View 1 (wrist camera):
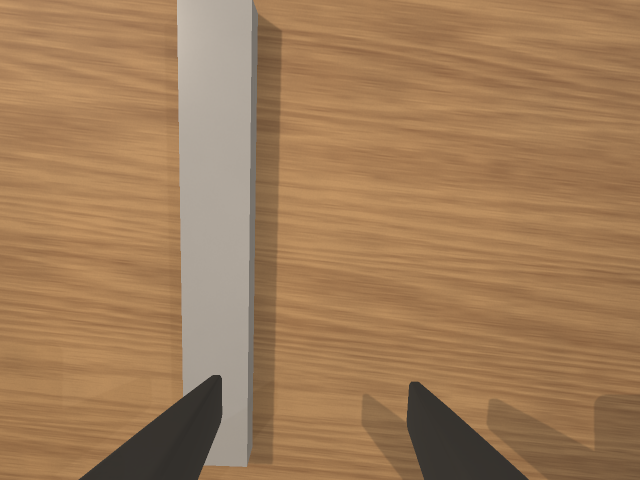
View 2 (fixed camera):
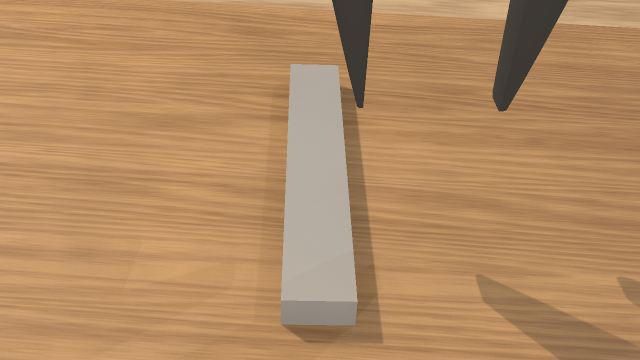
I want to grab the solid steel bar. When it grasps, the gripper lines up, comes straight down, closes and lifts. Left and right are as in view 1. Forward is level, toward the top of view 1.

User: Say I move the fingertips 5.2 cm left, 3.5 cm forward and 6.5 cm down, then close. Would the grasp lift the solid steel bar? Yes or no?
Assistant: Yes
